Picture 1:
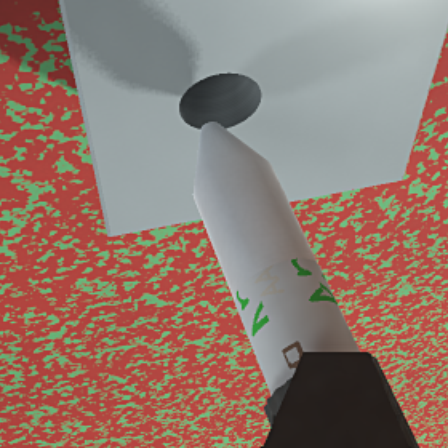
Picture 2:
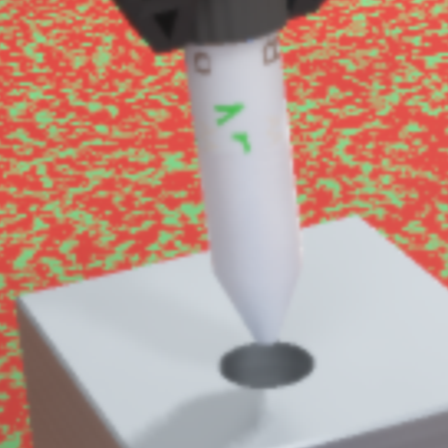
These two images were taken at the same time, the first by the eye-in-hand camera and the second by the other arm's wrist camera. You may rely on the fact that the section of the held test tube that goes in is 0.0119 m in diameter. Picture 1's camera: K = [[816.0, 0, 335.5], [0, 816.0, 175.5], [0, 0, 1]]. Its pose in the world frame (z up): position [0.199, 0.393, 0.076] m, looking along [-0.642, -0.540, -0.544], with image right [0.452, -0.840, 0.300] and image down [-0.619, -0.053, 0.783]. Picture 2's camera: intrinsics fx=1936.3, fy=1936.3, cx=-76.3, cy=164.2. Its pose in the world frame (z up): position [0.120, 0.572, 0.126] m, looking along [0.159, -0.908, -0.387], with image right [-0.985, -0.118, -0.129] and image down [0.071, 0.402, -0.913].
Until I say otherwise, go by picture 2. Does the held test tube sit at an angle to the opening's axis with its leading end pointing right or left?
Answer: Right
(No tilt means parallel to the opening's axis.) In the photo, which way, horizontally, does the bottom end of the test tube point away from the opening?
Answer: Right
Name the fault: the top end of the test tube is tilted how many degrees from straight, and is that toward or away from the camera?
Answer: 5 degrees away from the camera
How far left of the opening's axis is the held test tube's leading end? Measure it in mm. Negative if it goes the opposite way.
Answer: 0
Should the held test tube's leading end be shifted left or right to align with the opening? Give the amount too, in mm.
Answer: 0 mm
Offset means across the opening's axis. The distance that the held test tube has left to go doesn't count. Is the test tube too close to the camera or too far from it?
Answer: Too close
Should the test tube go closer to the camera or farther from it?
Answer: Farther
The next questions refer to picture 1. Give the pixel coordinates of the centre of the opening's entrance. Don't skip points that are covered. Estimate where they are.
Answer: x=220, y=102
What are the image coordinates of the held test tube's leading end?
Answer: x=209, y=128
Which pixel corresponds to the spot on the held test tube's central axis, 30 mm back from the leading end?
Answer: x=283, y=297
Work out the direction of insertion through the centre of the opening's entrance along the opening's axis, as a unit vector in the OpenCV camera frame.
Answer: [-0.30, -0.78, 0.54]
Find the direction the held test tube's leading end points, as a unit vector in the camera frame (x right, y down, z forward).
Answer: [-0.40, -0.76, 0.52]
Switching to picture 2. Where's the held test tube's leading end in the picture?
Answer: x=266, y=340
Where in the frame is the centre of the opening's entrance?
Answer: x=266, y=364
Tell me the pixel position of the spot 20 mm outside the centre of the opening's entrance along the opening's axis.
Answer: x=257, y=230
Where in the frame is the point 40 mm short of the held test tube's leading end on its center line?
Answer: x=231, y=49
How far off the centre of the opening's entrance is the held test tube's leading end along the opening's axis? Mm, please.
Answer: 5 mm
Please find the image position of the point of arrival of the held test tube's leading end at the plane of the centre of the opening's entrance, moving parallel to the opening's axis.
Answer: x=269, y=375
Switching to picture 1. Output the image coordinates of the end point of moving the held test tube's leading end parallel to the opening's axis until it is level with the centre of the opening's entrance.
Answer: x=202, y=101
